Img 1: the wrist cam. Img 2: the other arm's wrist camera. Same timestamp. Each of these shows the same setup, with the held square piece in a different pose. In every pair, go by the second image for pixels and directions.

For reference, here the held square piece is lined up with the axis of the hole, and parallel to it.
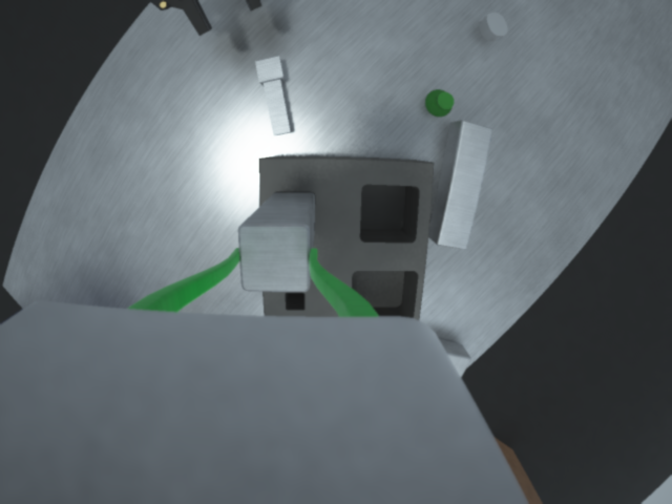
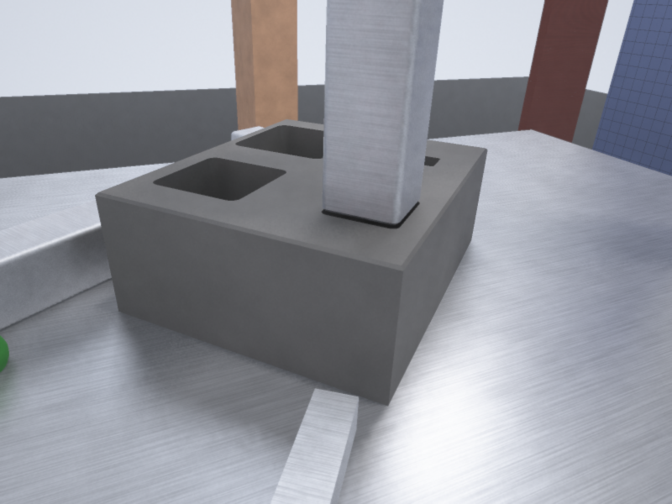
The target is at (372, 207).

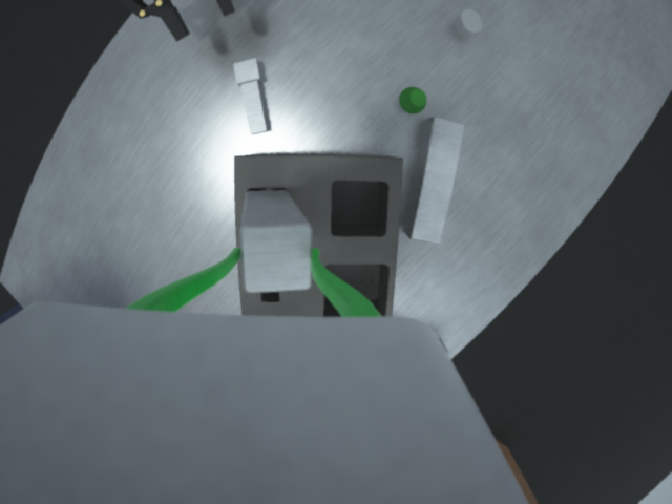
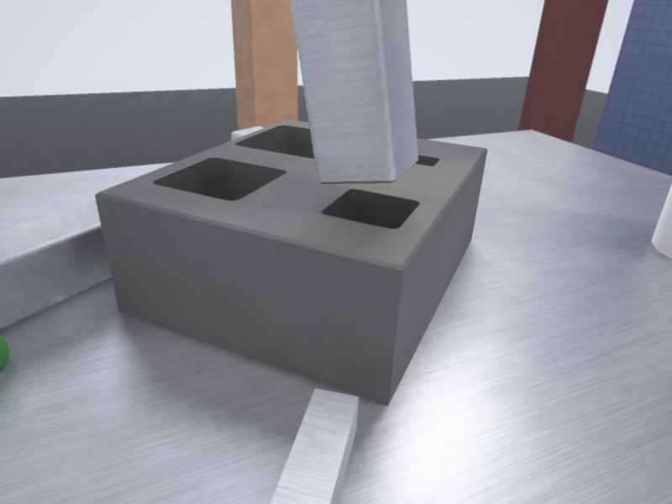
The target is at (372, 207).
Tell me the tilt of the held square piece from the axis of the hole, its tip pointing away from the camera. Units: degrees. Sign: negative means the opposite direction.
-4
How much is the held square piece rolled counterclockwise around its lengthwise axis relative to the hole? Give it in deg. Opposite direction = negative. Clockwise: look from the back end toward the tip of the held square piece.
0
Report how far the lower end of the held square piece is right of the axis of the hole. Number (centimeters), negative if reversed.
-0.21
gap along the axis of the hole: 1.49 cm

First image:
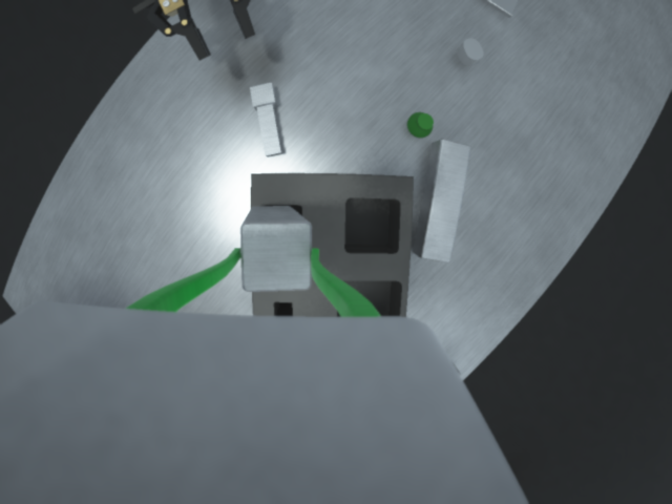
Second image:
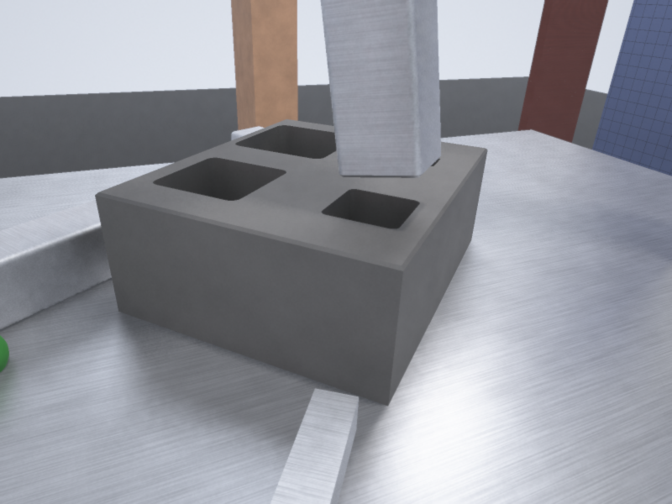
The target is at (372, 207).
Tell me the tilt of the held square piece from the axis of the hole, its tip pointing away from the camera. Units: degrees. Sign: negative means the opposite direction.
-4
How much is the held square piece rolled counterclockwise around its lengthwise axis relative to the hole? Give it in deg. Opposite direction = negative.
0
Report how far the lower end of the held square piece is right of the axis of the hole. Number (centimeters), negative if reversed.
0.67
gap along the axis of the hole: 1.89 cm

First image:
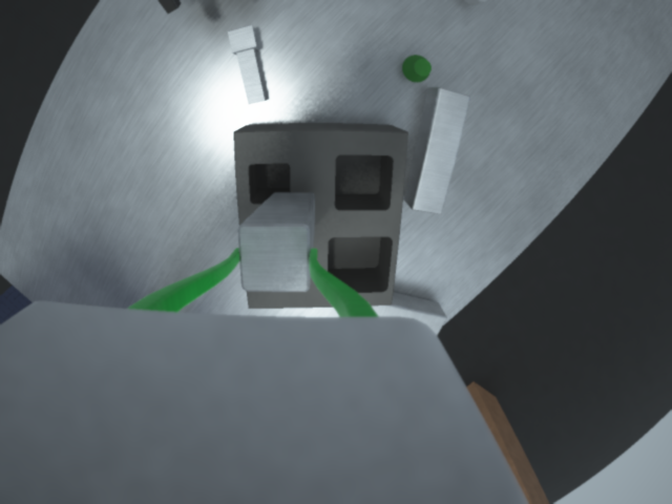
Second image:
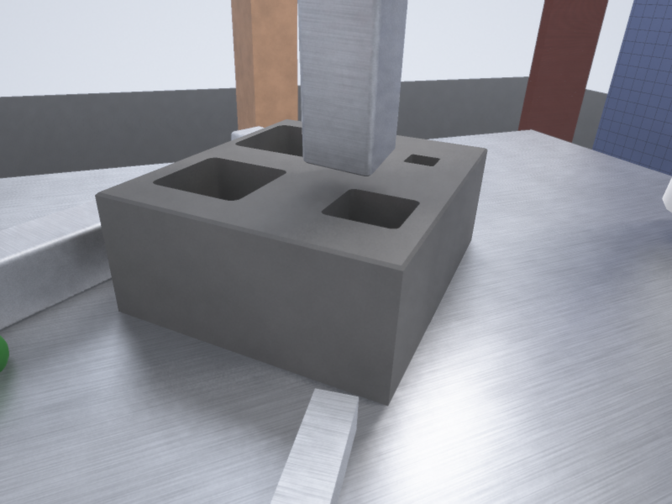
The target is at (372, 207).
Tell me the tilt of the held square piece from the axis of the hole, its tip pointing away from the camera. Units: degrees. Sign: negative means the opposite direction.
9
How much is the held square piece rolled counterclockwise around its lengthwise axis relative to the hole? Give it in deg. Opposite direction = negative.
-1
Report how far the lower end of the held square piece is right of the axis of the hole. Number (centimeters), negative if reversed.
-1.10
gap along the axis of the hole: 1.41 cm

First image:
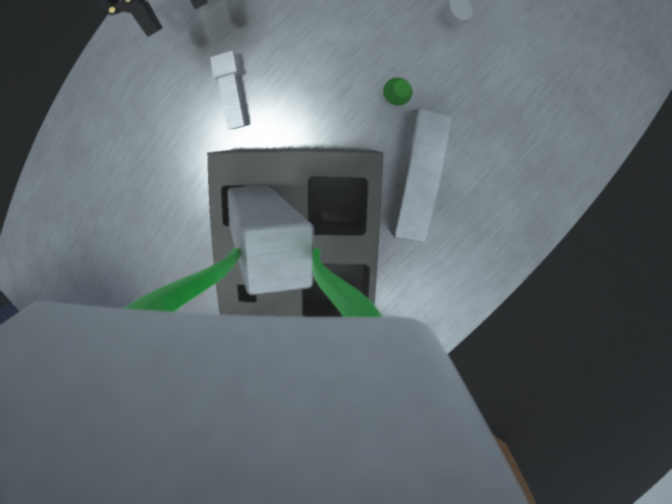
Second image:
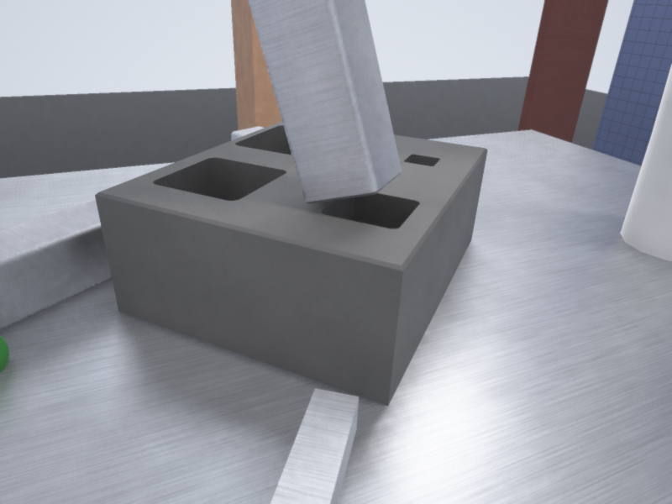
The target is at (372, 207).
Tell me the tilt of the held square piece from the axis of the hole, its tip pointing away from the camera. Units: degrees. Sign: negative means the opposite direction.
-8
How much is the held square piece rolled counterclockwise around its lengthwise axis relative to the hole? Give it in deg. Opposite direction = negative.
0
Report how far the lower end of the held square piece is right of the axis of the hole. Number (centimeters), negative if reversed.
-0.78
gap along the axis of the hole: 0.70 cm

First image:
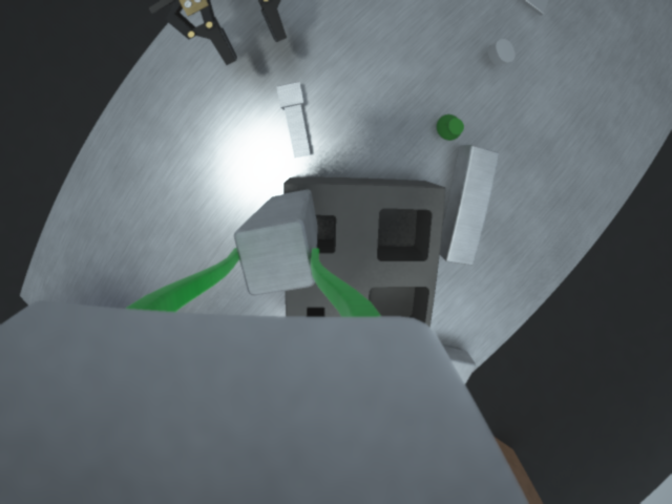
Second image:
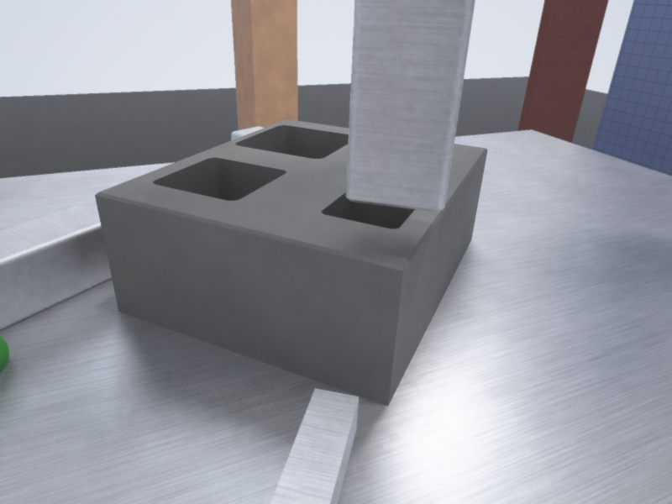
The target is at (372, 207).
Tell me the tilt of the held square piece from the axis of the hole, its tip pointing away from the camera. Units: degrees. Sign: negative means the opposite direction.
0
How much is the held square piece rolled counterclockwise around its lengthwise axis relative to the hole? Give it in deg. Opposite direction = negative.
11
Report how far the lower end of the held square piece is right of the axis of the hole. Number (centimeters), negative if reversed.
1.01
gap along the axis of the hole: 1.78 cm
